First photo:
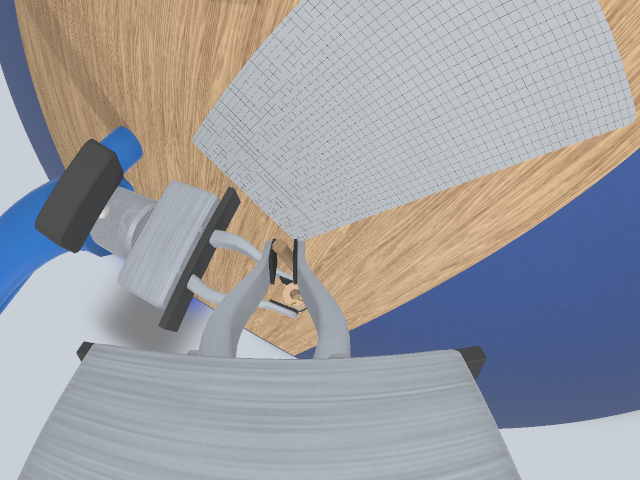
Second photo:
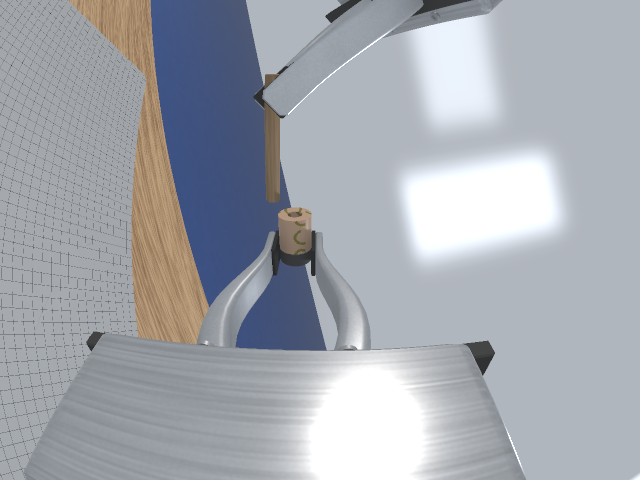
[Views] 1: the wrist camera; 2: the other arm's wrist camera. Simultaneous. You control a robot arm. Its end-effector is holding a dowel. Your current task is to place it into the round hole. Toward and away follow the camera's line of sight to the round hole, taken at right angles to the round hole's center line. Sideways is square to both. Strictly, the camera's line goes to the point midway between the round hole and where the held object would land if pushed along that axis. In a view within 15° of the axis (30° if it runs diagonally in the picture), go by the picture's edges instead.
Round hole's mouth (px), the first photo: [295, 294]
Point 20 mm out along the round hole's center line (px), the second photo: [293, 171]
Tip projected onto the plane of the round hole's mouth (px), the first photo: [306, 281]

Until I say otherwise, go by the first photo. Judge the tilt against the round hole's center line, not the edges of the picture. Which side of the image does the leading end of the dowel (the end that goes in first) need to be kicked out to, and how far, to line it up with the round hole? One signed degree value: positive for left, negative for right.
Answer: 6°
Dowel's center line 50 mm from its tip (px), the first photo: [283, 250]
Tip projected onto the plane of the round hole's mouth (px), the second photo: [273, 210]
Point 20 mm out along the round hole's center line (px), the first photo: [290, 286]
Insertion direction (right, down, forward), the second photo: [-0.01, 0.87, 0.49]
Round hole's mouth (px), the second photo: [294, 214]
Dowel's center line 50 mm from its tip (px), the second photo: [272, 90]

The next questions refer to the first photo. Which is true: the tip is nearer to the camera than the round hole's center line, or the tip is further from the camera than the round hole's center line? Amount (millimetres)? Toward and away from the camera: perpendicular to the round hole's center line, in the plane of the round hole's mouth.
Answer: Further, 5 mm

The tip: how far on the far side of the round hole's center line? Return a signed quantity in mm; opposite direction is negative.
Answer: 5
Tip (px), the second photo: [273, 199]
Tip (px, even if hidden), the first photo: [305, 278]

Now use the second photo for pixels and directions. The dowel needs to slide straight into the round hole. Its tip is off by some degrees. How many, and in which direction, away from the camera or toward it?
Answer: 7 degrees, away from the camera.

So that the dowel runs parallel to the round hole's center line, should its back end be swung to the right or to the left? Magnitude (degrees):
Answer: Left, 2°

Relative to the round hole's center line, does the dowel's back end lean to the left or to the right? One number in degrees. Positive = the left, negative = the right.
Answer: -2
